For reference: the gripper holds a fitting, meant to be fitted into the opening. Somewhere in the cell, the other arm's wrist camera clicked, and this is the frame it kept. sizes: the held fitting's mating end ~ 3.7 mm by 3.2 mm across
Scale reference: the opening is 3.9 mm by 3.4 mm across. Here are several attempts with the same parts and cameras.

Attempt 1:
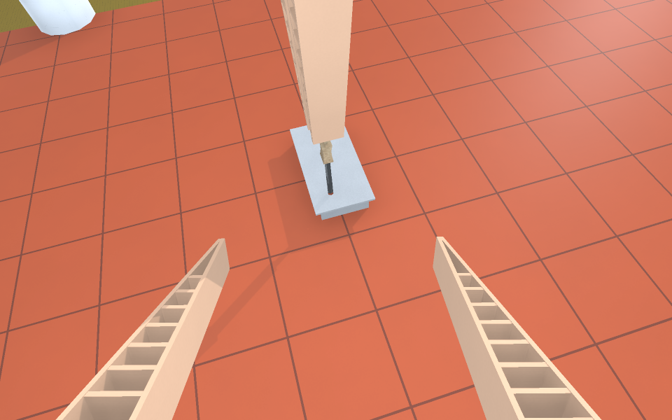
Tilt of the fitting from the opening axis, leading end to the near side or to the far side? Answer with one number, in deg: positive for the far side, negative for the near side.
0
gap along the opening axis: 0.14 cm

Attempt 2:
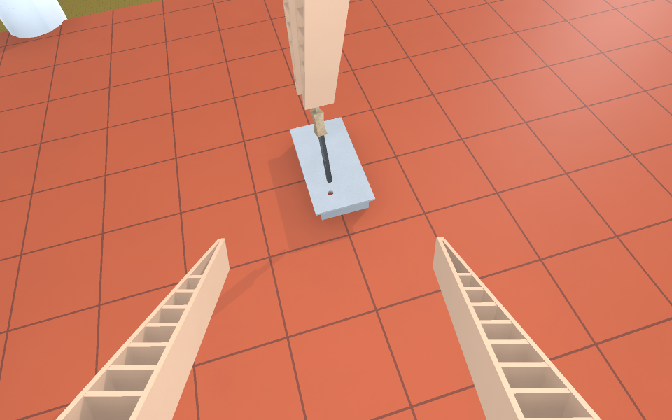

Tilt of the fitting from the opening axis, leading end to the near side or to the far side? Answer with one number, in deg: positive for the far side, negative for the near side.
-22
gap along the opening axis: 0.95 cm

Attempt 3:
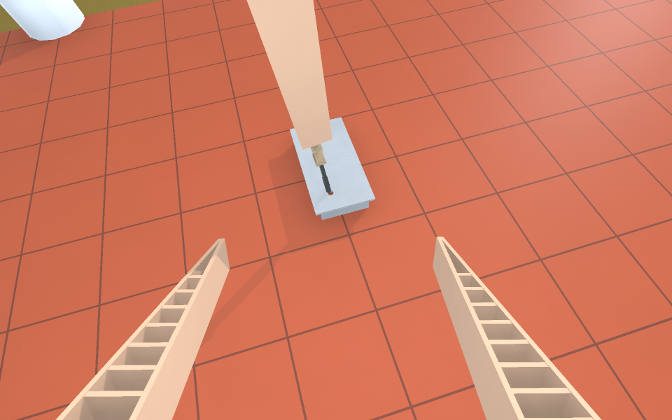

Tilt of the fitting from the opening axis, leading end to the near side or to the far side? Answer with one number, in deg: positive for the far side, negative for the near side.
+2
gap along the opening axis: 0.03 cm

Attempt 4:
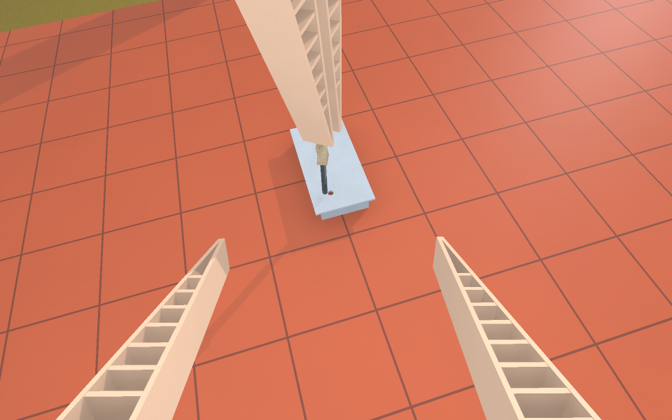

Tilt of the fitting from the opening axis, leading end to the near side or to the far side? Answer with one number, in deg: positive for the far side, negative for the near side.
+1
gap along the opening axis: 0.19 cm

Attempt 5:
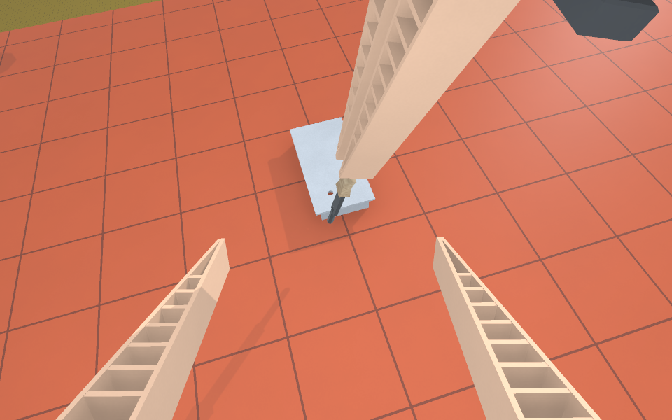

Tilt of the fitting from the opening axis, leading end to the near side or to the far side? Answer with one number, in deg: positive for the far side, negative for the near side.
+3
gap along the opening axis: 0.72 cm

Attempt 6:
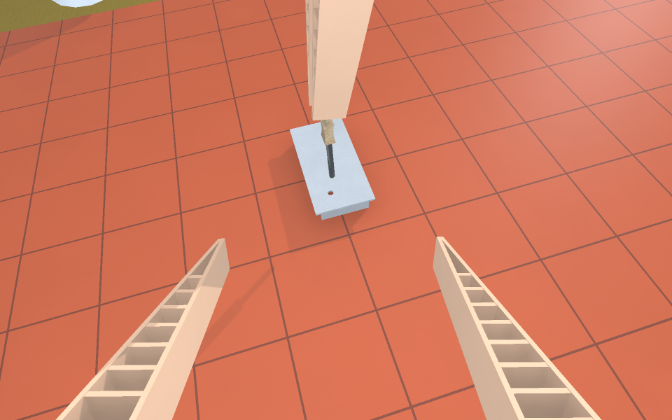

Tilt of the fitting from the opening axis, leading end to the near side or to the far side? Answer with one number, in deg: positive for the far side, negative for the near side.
0
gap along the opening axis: 1.47 cm

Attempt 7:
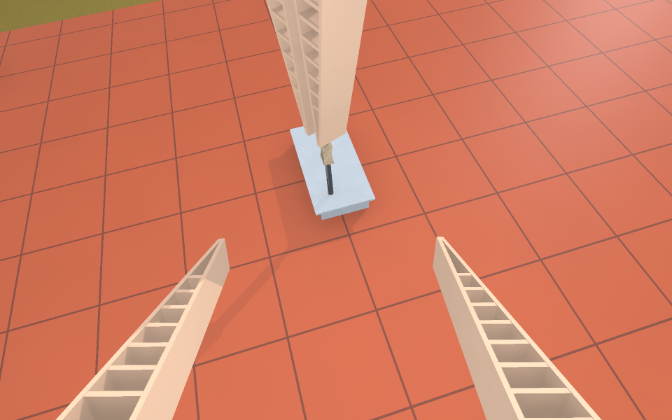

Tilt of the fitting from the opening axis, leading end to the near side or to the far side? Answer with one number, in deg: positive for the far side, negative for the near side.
0
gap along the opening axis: 0.02 cm

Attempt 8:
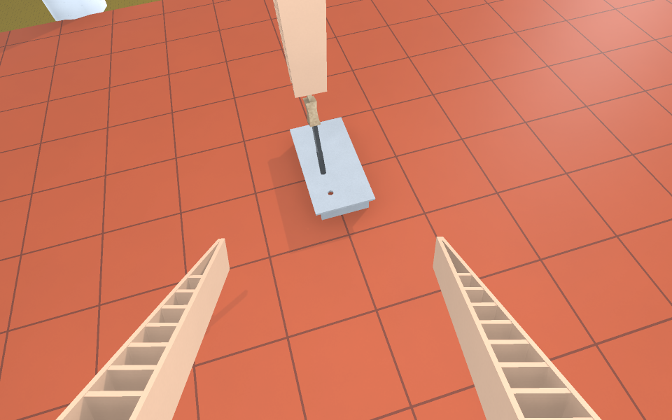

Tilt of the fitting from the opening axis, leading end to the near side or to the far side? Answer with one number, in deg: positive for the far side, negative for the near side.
-19
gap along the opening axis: 2.15 cm
